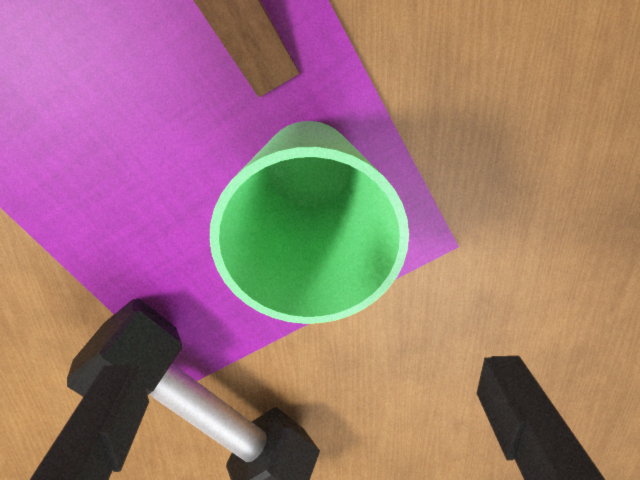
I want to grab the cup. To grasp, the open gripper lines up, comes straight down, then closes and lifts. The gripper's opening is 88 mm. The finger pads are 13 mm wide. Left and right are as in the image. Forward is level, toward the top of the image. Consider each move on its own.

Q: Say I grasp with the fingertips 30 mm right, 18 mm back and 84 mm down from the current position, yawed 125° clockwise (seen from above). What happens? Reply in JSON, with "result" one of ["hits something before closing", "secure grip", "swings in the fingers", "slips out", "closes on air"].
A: {"result": "slips out"}

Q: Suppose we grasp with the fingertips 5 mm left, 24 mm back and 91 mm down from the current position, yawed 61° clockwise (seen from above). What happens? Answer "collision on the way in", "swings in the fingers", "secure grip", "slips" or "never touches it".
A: collision on the way in

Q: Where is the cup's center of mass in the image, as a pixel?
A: (309, 196)

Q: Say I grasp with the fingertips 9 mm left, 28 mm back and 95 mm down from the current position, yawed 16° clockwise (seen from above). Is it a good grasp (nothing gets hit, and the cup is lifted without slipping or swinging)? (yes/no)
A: no

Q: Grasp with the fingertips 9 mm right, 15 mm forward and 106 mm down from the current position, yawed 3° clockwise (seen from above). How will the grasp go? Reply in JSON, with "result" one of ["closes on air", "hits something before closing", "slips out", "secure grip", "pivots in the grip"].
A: {"result": "hits something before closing"}

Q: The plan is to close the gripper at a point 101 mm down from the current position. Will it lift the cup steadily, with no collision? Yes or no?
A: Yes

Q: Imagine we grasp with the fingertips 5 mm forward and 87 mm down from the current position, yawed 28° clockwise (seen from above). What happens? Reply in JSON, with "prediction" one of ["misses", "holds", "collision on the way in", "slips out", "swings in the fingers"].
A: {"prediction": "holds"}

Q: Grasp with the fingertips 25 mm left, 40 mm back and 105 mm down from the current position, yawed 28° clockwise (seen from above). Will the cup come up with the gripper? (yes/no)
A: no

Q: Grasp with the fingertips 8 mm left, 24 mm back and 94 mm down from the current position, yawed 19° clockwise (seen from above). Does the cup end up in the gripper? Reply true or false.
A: false

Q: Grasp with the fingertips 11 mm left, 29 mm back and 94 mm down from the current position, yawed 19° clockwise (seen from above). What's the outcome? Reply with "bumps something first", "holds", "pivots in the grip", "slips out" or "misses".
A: slips out
